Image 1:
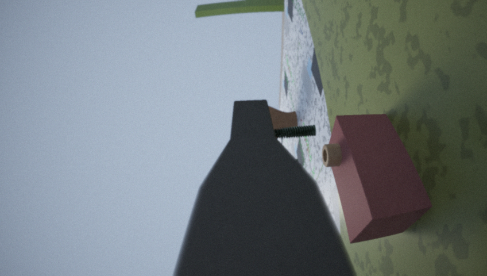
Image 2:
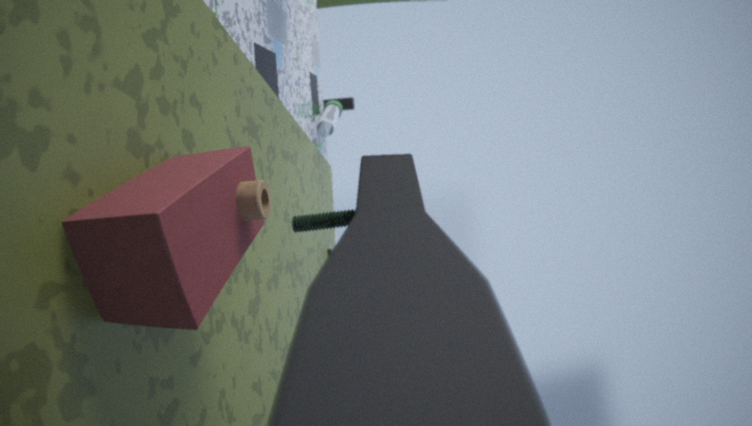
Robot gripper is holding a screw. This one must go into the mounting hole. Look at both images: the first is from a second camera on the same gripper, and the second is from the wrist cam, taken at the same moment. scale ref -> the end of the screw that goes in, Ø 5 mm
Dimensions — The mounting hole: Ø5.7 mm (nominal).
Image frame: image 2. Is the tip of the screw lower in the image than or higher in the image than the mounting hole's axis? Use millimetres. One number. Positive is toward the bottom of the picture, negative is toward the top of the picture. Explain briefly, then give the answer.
Tip at (293, 224), mounting hole at (265, 199)
Gap along the axis ≈ 4.8 mm
Pushed straight in, it lands at (277, 225)
Its miss has a component of 26.5 px toward the bottom of the picture
Scale that way ≈ 3.75 px/mm
Offset = 26.5 / 3.75 = 7.1 mm
=> +7.1
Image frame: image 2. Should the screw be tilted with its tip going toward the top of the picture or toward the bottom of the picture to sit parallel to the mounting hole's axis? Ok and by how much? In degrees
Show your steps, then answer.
Tip at (293, 224)
10 mm back along its center line: (328, 220)
If it were straight, that would be at (329, 222)
The difference has a component of 1.9 px toward the top of the picture
At about 3.67 px/mm, that's 1.9 / 3.67 = 0.5 mm
Its back end leans asin(0.5 / 10) = 3° that way, so its tip points toward the bottom of the picture
=> Up, 3 degrees
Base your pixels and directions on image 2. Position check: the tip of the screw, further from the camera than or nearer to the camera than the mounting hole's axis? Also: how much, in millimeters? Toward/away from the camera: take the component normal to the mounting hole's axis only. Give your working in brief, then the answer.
Image 2: tip at (293, 224), mounting hole at (265, 199)
Image 1: tip at (314, 130), mounting hole at (324, 155)
Let g be the gap along the axis, d the offset away from image 2's camera, and s the offset downward in image 2
s ≈ 7.1 mm
In image 2 it looks 7.5 mm out along the axis: 0.94 g + 0.33 d - 0.01 s = 7.5
In image 1 it looks -10.8 mm across the axis (down is positive): -0.96 d - 0.29 s = -10.8
Solving: g = 4.9 mm, d = 9.1 mm
=> Further, 9.1 mm
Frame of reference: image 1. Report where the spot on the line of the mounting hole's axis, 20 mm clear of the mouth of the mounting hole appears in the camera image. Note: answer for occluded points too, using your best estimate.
(279, 158)
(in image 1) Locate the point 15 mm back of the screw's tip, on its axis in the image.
(279, 133)
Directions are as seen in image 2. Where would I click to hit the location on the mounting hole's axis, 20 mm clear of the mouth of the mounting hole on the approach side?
(342, 193)
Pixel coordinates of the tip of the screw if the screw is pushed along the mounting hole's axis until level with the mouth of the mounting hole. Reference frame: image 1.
(325, 129)
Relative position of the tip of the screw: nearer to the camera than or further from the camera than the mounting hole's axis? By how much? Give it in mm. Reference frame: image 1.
Nearer, 3.6 mm
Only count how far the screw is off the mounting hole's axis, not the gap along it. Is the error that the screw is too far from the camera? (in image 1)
No
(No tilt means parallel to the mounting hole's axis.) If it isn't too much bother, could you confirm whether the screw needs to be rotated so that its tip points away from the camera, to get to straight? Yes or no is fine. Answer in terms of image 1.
Yes
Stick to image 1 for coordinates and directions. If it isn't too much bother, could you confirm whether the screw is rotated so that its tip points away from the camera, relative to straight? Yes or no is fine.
No
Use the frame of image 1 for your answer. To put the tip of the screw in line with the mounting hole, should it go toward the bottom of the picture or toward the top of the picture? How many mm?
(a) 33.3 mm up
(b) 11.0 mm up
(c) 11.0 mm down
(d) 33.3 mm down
c
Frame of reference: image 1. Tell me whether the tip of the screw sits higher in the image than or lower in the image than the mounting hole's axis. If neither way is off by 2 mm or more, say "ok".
Higher
